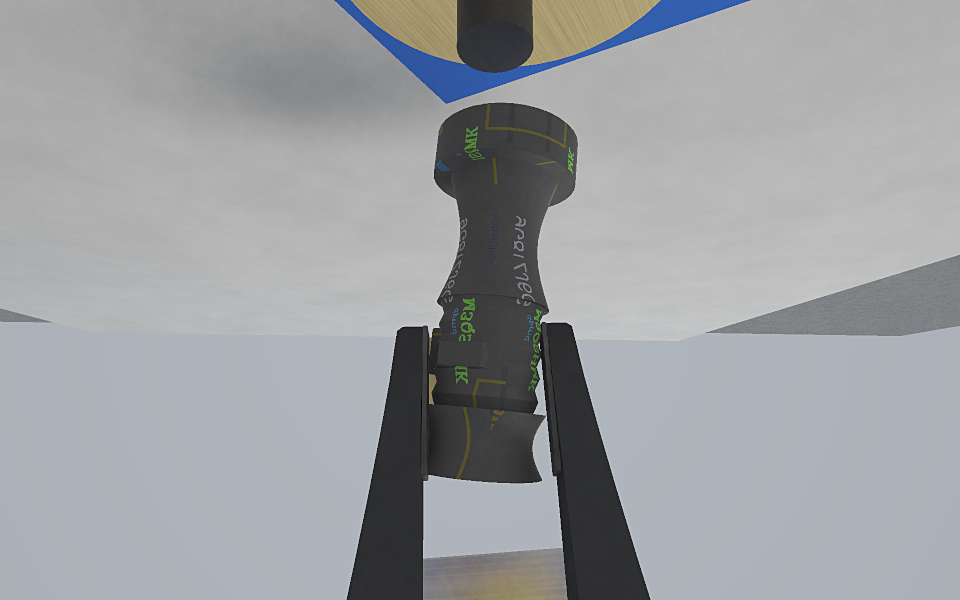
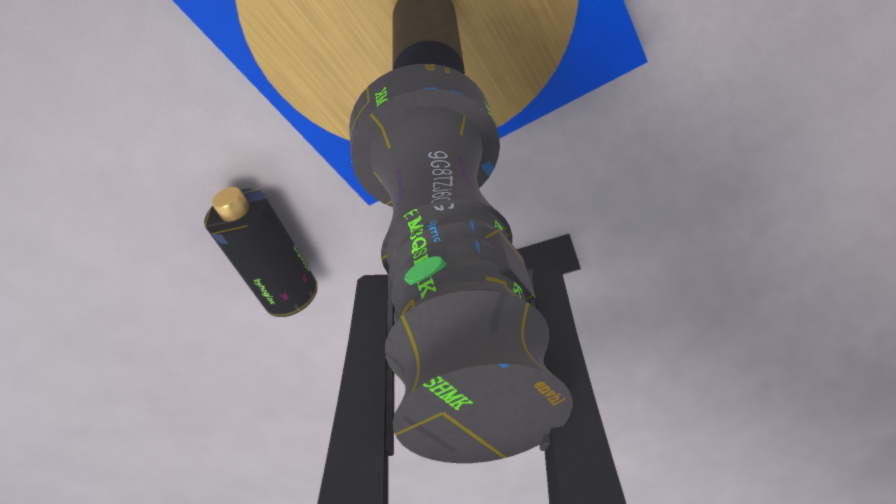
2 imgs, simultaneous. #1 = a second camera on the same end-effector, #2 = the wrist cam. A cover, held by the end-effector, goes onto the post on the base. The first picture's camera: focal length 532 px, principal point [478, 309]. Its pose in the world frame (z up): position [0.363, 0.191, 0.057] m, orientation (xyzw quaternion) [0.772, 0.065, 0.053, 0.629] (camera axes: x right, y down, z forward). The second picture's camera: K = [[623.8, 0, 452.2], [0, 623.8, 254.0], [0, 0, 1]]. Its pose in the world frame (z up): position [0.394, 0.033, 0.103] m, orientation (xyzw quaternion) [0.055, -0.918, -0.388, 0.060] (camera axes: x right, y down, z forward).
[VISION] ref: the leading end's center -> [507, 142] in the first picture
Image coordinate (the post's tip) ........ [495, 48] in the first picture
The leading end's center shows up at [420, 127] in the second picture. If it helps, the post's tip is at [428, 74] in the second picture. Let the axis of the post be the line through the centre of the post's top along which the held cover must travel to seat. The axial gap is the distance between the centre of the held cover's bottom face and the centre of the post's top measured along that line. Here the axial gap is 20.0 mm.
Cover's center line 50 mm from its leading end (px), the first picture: [483, 406]
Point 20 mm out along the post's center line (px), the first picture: [495, 140]
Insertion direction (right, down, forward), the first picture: [0.00, -0.98, 0.20]
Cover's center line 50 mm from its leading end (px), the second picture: [468, 343]
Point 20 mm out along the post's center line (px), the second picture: [433, 129]
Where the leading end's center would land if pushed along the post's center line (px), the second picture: [417, 72]
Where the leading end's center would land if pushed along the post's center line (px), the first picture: [506, 50]
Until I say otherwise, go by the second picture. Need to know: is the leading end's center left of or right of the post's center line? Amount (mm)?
Left, 2 mm
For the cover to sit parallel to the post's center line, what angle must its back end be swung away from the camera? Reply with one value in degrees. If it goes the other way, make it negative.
0.0
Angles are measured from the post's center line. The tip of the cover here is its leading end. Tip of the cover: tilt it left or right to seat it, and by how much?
Right by 5.4°
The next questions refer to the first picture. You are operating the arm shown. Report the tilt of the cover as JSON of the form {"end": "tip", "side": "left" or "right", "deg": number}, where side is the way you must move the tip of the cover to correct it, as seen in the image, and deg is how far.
{"end": "tip", "side": "left", "deg": 5.4}
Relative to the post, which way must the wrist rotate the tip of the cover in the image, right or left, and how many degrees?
Left, 5.4 degrees
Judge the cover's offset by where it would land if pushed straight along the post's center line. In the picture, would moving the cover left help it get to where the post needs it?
Yes
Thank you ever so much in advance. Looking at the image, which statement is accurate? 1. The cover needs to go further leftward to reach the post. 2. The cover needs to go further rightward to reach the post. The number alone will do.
1
